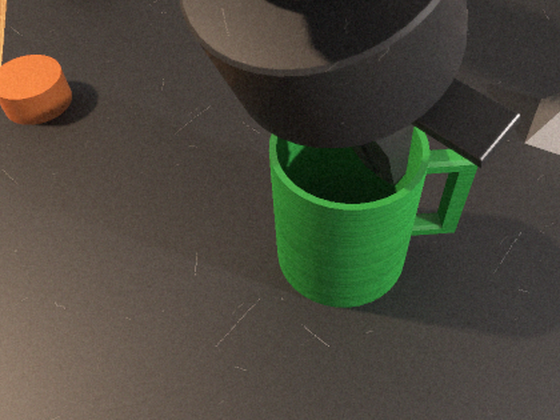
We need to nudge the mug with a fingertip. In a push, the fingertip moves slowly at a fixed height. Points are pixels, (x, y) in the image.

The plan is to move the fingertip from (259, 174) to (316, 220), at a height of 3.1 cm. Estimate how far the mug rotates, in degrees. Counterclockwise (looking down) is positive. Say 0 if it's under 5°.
25
